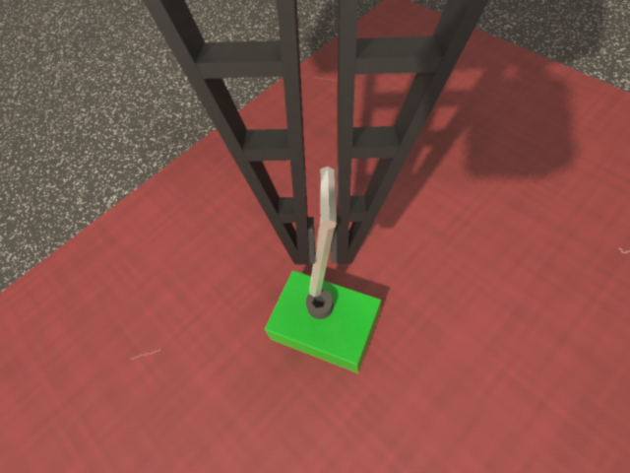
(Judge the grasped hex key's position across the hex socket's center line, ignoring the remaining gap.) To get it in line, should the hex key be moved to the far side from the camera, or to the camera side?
To the camera side, 2.4 mm.
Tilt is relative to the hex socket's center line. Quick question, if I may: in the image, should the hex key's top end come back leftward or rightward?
It should come back 11° leftward.
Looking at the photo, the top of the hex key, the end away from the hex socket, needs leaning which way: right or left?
left
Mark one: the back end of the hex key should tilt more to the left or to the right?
left
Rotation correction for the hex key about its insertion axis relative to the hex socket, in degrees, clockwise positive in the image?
+23
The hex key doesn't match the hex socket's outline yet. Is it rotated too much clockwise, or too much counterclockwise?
It's rotated too much counterclockwise.
